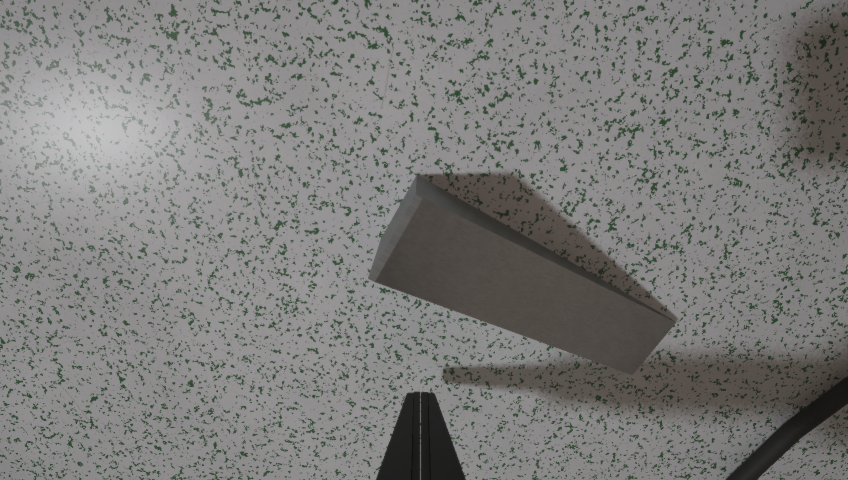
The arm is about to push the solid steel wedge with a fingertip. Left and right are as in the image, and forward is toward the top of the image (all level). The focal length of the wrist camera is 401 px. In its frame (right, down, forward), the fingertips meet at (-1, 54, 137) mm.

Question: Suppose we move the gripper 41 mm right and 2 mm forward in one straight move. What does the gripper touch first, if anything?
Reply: Nothing

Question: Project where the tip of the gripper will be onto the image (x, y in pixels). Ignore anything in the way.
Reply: (541, 394)

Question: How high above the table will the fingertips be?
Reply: 14 mm

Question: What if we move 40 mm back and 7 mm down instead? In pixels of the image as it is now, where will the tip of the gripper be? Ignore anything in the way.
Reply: (420, 473)
